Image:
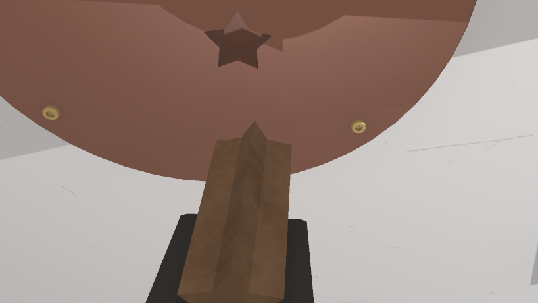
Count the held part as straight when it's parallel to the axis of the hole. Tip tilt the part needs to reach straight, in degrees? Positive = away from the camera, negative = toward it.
-2.8°

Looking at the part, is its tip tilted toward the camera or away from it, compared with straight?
away

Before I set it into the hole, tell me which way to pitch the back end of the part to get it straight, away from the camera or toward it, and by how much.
Away from the camera by 2.8°

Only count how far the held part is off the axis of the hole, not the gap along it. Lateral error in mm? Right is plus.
7 mm

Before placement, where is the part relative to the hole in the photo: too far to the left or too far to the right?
It's too far to the right.

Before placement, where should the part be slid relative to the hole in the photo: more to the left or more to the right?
It should be slid more to the left.

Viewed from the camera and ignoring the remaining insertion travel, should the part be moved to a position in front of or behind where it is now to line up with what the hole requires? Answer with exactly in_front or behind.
in_front

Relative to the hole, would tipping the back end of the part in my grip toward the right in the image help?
Yes

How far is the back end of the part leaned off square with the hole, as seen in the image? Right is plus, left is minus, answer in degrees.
-1.8°
